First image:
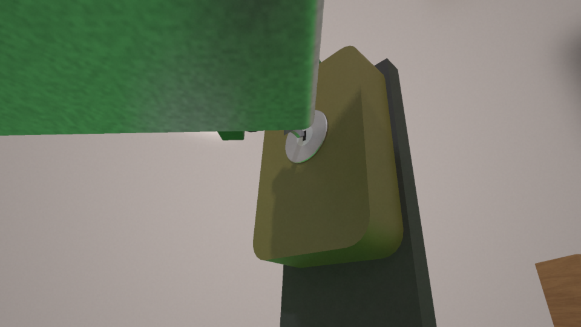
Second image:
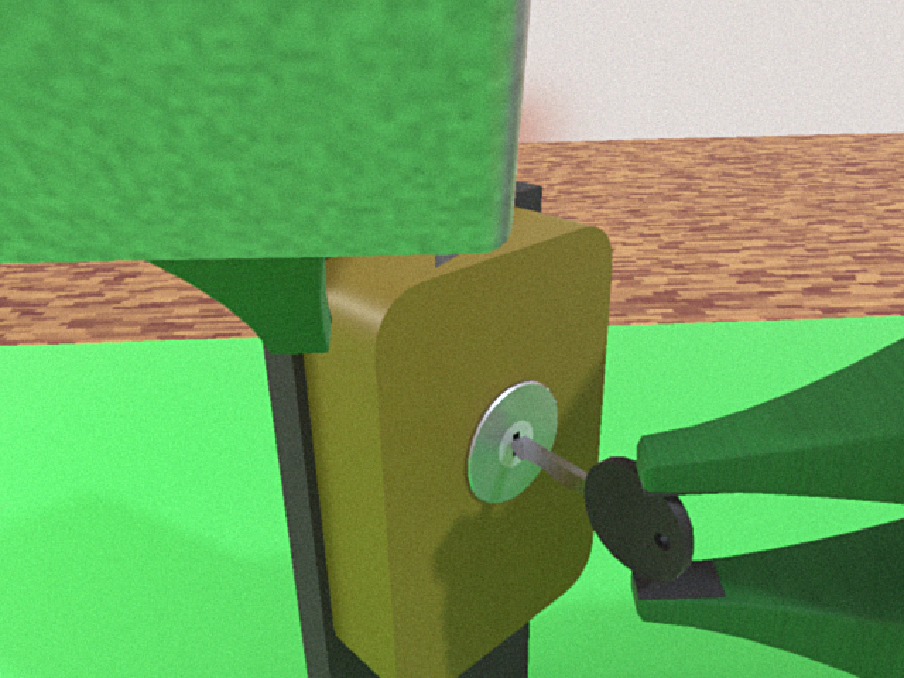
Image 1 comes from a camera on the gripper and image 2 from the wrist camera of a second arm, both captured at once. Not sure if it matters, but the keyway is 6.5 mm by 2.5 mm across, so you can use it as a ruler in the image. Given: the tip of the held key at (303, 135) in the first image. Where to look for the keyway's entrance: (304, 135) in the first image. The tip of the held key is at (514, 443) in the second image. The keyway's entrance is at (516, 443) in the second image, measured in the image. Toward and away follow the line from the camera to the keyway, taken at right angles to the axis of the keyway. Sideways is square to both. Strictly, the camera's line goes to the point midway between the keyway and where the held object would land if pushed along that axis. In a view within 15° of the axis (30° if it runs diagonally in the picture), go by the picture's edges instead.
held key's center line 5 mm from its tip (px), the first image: (296, 131)
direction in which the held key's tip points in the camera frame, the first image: [0.78, 0.32, 0.53]
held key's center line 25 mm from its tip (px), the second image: (591, 490)
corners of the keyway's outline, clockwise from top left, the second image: (512, 434), (519, 430), (519, 453), (512, 457)
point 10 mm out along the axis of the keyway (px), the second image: (547, 460)
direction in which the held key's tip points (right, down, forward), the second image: [-0.61, -0.32, 0.72]
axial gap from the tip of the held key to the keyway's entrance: 0.3 mm
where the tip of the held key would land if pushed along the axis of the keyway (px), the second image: (513, 442)
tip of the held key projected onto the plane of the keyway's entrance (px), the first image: (303, 135)
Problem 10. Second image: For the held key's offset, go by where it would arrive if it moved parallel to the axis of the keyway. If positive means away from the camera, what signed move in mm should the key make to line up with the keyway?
+1.2 mm
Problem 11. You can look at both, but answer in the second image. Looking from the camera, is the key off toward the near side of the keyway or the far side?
Near side
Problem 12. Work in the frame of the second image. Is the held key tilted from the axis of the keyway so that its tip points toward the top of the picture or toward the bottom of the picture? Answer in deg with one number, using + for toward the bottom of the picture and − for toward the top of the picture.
-3
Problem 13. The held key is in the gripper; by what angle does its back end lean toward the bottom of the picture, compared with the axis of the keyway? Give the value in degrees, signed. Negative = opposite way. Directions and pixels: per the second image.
3
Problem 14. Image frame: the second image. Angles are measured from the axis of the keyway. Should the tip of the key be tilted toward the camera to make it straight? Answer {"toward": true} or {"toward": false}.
{"toward": true}
